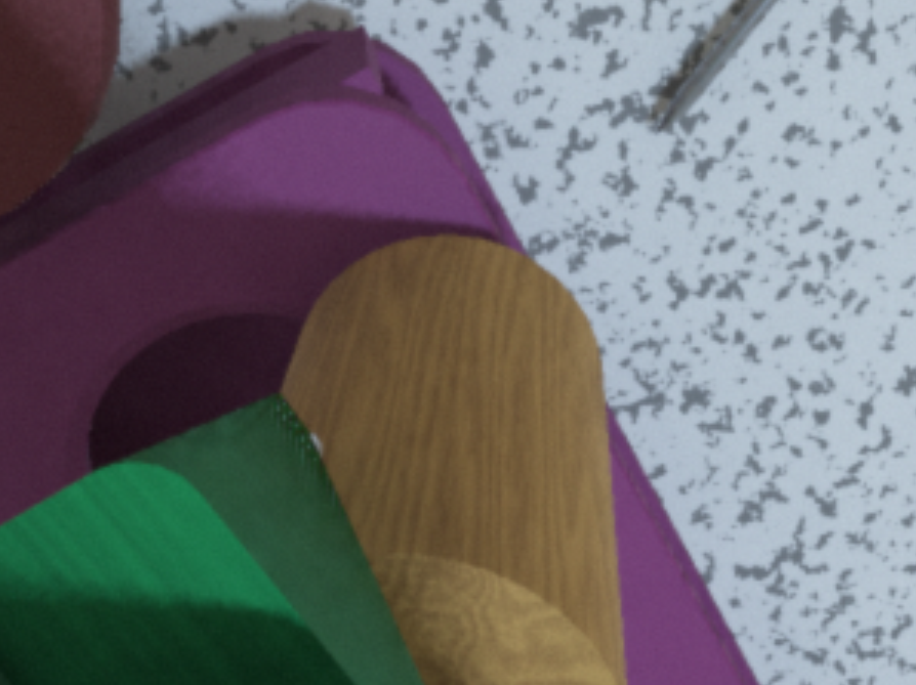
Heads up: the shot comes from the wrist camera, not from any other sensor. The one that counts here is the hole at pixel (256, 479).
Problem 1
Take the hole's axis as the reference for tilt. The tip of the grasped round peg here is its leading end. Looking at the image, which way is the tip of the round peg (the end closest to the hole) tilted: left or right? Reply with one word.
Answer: right
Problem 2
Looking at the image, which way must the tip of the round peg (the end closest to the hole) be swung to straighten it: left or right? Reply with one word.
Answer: left
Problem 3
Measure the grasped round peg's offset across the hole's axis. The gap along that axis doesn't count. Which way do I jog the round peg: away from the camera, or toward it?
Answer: away
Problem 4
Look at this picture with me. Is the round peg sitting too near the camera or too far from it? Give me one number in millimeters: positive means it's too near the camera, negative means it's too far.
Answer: +11.6 mm
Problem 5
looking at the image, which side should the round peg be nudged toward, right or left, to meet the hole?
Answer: left
